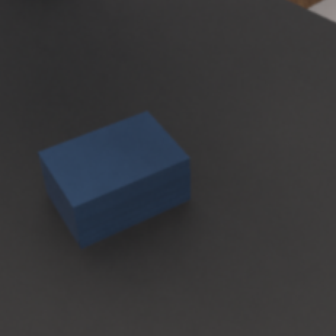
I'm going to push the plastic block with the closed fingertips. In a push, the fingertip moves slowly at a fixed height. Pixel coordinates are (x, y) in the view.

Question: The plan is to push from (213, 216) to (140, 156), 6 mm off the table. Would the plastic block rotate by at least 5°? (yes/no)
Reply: yes
